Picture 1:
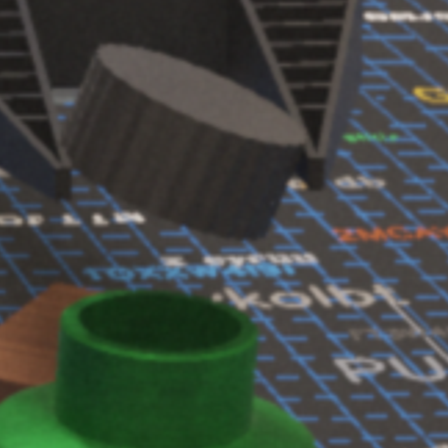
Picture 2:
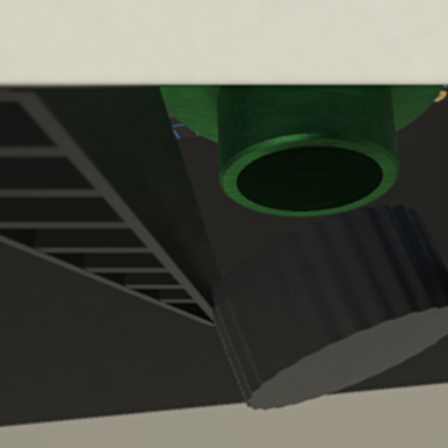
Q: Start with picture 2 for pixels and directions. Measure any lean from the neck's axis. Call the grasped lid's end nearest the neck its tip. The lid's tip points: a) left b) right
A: a
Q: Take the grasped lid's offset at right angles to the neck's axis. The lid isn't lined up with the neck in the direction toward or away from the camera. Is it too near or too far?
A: Too near
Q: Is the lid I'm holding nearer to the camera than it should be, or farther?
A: It's nearer than it should be.
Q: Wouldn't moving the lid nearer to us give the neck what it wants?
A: No
